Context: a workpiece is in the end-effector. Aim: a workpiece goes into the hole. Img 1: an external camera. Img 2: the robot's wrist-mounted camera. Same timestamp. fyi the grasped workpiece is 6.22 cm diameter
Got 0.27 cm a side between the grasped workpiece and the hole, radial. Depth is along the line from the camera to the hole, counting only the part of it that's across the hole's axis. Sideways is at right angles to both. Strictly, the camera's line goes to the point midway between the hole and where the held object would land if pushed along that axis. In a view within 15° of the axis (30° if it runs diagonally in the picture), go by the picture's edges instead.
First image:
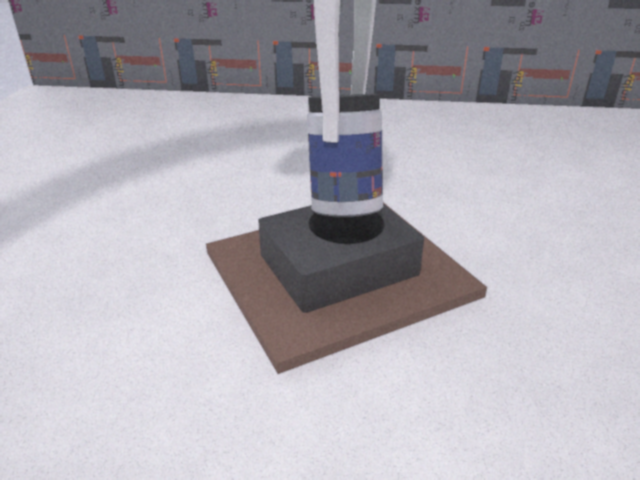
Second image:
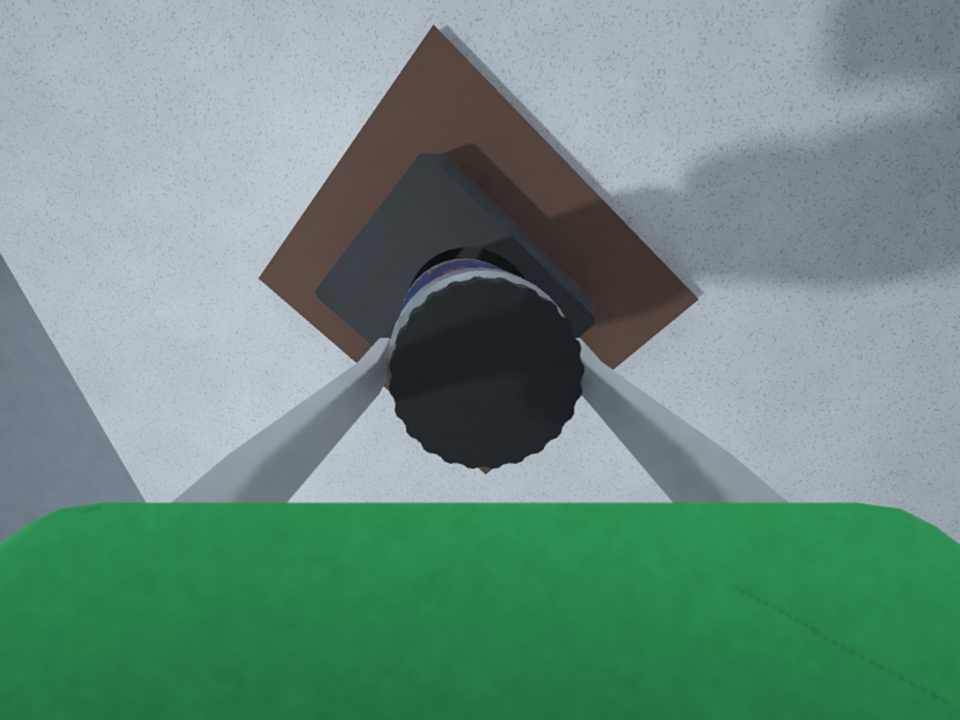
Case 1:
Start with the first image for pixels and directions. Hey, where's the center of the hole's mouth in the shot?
(346, 223)
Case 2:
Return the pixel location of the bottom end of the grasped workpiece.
(347, 208)
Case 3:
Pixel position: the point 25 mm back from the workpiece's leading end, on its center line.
(346, 180)
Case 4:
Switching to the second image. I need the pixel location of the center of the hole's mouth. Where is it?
(469, 313)
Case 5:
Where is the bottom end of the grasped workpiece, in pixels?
(464, 323)
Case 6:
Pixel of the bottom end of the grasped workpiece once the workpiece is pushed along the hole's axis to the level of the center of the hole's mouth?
(469, 314)
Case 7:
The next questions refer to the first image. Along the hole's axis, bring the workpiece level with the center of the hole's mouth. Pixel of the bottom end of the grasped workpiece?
(346, 223)
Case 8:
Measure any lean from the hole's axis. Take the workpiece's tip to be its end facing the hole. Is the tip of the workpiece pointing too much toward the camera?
Yes
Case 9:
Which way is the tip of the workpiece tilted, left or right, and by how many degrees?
Right, 3 degrees
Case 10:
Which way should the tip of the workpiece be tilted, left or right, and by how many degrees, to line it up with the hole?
Left, 3 degrees
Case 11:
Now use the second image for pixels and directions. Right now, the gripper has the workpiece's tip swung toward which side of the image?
Left
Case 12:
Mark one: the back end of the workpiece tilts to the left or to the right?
right
